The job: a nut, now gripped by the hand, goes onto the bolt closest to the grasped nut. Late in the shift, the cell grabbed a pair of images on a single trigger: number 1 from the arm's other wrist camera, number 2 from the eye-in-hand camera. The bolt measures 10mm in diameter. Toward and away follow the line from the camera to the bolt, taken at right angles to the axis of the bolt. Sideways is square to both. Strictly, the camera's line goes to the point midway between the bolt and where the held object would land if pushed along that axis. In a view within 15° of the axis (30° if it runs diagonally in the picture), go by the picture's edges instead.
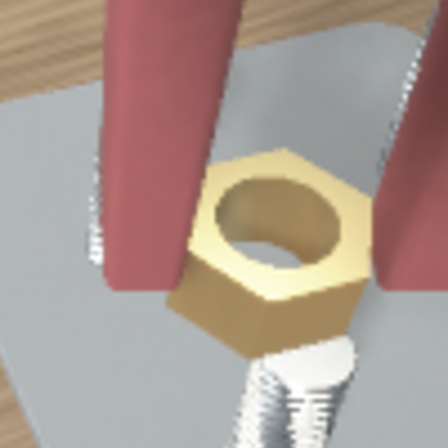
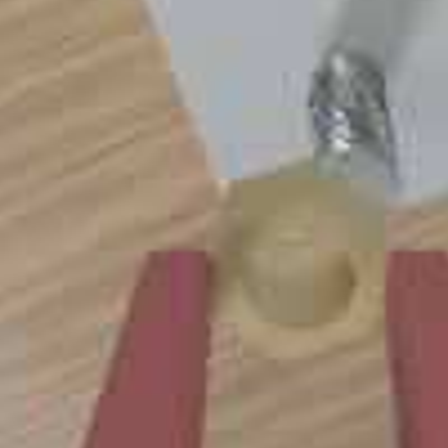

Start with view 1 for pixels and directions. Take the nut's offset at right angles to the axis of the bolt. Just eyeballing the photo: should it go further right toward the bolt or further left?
It should go further right.
